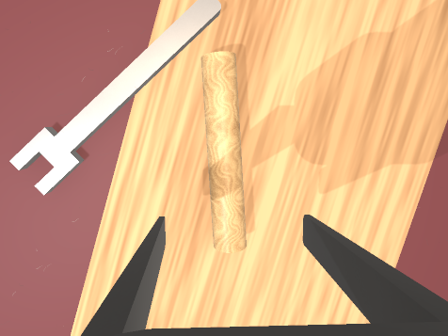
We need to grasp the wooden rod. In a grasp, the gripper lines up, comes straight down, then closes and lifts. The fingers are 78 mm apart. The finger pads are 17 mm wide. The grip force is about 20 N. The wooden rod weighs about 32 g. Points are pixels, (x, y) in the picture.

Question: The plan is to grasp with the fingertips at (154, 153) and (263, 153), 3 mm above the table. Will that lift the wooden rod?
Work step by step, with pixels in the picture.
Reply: Way in: clear.
The fingers overlap it by 20 mm from their tips.
Width at the pads: 22 mm
Once gripped, the pads press on it head-on.
Weight: about 32 g
Center of mass: (224, 153), 1 mm horizontally from the middle of where it's gripped
The pads can hold that.
Answer: Yes
